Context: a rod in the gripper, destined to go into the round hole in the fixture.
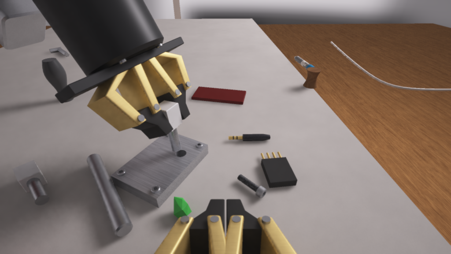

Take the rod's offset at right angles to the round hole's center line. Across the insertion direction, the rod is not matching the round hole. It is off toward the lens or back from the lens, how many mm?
Back from the lens, 3 mm.
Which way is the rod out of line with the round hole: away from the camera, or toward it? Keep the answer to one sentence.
It is out of line away from the camera.
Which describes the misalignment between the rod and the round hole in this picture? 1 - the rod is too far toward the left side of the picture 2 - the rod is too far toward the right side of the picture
1
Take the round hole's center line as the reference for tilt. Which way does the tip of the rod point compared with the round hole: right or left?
Right
